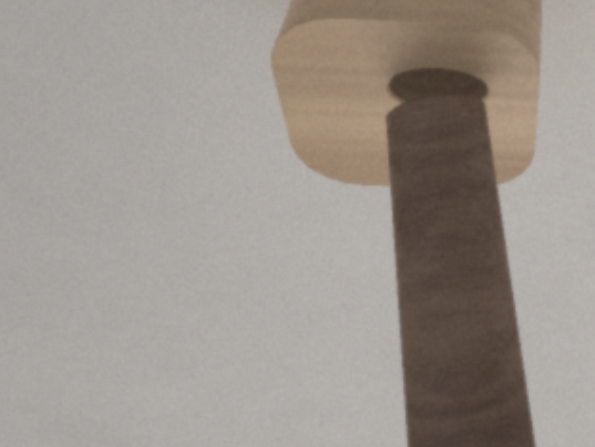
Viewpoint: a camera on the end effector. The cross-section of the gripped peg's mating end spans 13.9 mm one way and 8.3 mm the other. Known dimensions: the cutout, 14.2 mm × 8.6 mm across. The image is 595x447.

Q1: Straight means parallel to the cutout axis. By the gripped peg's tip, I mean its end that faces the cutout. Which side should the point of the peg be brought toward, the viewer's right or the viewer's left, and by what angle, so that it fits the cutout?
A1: The viewer's right, 12.9°
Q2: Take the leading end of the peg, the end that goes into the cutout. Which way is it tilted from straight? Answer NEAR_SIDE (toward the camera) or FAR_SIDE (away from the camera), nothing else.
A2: NEAR_SIDE
